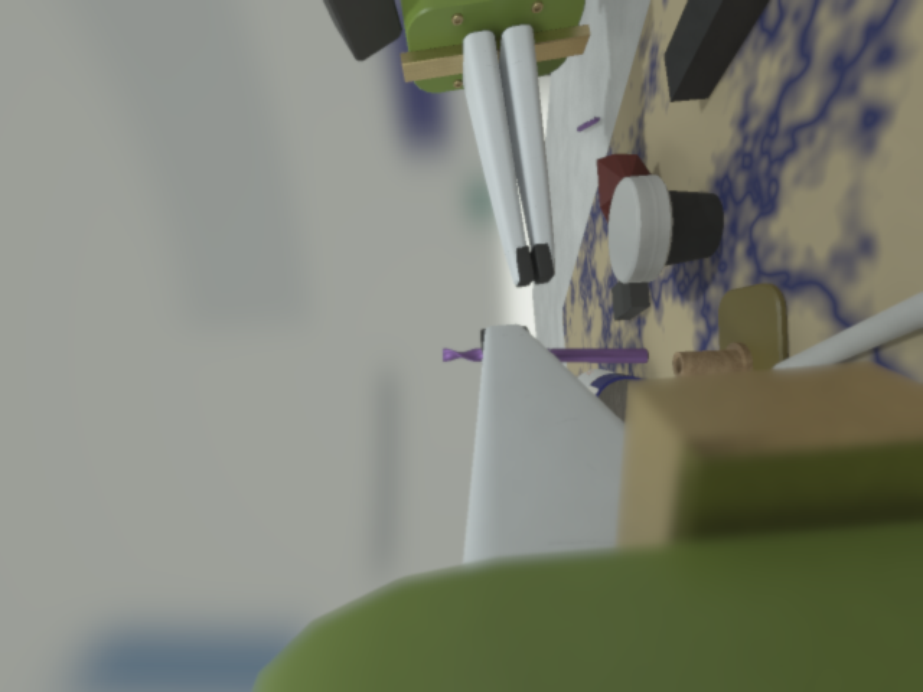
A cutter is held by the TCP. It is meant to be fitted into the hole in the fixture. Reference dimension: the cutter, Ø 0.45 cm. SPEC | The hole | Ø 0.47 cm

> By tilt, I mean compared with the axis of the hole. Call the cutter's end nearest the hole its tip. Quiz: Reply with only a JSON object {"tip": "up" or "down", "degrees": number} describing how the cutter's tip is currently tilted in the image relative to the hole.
{"tip": "down", "degrees": 3}

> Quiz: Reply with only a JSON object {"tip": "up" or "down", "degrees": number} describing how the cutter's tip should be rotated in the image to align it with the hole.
{"tip": "up", "degrees": 3}

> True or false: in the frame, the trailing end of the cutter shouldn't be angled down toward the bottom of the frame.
False

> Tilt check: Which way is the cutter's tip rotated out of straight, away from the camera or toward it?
The tip is rotated 7° toward the camera.

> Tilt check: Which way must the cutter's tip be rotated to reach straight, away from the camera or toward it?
The tip must be rotated 7° away from the camera.

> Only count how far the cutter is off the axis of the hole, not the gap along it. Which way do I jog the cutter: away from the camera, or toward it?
away

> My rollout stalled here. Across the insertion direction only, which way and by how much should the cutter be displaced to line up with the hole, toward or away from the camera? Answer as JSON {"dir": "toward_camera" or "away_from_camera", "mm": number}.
{"dir": "away_from_camera", "mm": 6.4}

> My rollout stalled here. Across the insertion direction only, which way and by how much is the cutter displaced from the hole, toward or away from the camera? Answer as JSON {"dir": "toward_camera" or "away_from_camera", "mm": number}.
{"dir": "toward_camera", "mm": 6.4}

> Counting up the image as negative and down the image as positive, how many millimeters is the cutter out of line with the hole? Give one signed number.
-3.2 mm

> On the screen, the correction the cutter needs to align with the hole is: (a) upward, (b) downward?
(b) downward

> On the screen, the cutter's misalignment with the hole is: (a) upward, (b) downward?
(a) upward
